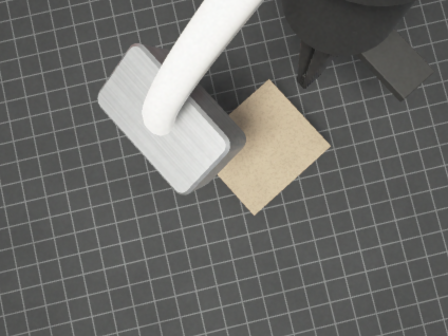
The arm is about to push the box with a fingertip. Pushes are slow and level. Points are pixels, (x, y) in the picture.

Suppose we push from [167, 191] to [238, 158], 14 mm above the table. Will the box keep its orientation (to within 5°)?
Yes.
